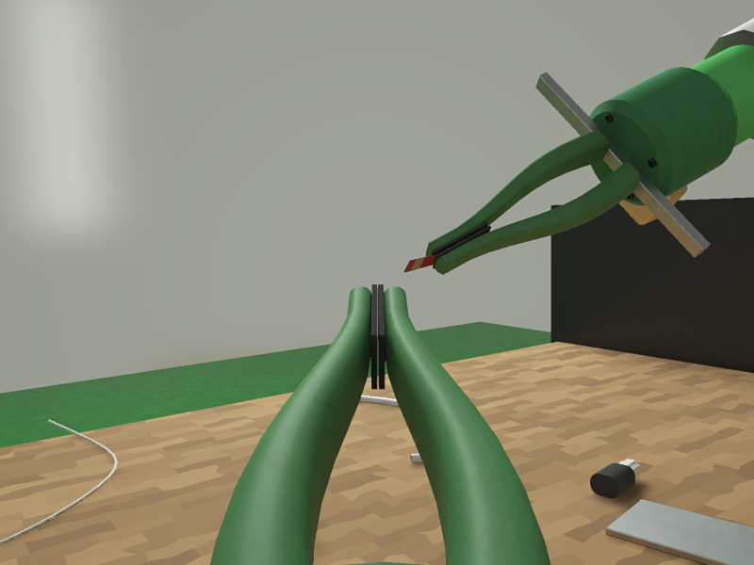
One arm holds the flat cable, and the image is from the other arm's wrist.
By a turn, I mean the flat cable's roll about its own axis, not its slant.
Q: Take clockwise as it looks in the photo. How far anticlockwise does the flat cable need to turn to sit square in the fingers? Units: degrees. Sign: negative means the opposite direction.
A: -8
